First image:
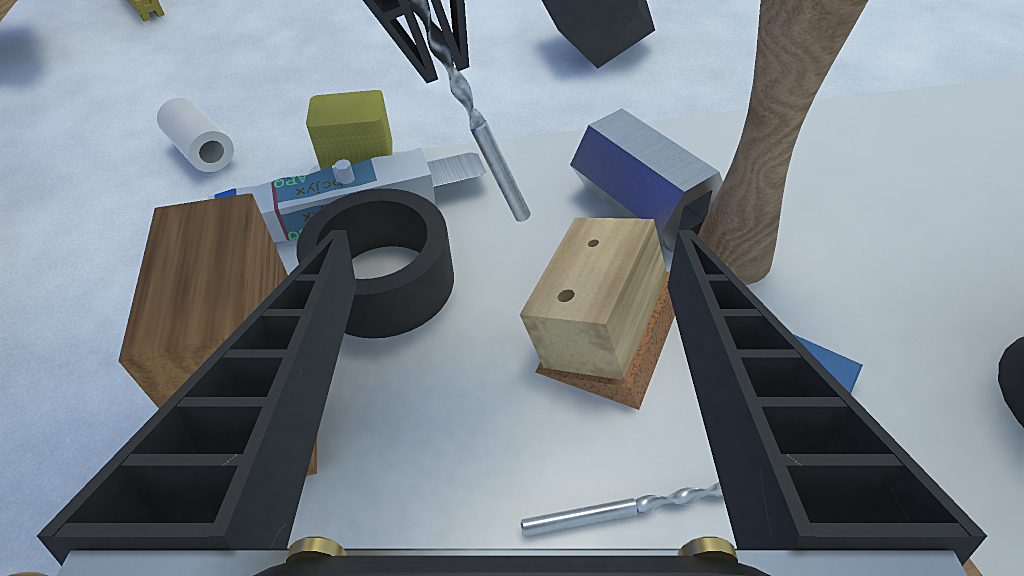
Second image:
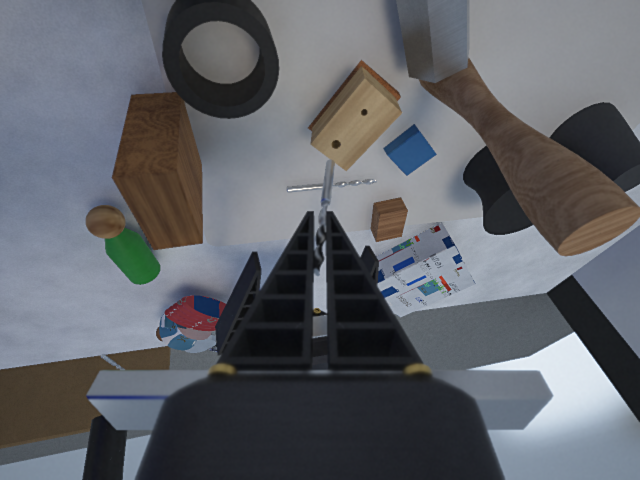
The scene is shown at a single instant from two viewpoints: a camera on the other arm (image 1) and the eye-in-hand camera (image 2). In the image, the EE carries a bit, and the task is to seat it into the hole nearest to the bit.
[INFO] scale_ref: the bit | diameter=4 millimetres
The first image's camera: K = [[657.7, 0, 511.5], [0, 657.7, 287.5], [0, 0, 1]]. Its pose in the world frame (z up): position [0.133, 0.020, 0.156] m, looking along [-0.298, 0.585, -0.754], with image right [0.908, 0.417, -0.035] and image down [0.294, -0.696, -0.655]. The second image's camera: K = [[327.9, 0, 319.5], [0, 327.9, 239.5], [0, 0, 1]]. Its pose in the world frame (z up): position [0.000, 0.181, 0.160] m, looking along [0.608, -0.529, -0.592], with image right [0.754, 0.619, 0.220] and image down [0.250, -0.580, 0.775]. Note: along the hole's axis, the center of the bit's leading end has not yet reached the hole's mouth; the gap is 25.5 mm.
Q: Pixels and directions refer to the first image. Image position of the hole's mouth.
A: (565, 295)

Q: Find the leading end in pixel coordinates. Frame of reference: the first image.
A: (523, 217)

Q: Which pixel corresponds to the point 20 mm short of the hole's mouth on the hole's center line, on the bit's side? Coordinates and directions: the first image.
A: (543, 237)

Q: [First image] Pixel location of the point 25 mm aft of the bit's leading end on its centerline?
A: (483, 134)

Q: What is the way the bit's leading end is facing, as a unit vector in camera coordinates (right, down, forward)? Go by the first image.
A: [0.36, 0.64, 0.68]

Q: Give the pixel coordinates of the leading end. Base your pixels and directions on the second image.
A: (330, 162)

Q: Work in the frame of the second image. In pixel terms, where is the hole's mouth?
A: (336, 144)

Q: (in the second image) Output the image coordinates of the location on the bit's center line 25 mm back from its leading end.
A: (326, 198)

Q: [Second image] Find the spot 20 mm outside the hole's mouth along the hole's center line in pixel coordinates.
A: (336, 163)

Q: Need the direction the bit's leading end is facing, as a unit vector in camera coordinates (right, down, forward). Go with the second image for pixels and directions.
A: [0.09, -0.72, 0.69]

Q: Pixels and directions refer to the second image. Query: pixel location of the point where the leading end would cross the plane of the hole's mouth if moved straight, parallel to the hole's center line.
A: (330, 138)

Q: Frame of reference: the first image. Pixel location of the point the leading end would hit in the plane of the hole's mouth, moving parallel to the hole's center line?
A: (553, 292)

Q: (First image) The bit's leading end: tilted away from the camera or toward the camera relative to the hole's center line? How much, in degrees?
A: Away, 5.1 degrees

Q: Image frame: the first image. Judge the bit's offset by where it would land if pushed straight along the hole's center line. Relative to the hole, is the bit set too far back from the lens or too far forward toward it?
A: Too far back from the lens, 3.1 mm.

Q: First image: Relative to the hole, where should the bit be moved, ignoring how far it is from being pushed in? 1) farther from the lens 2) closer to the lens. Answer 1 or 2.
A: 2

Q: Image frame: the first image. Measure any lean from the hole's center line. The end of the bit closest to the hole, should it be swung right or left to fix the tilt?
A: It should be swung left.

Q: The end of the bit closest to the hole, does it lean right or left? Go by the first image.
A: It leans right.

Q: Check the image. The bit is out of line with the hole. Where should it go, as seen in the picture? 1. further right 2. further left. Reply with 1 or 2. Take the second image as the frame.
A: 1

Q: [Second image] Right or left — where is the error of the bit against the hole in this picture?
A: Left

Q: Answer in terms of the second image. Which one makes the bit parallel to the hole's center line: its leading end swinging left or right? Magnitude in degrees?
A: Left, 3.8 degrees

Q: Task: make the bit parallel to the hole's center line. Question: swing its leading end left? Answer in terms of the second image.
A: Yes

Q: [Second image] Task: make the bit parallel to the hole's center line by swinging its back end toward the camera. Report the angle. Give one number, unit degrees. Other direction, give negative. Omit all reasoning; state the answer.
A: 4.9
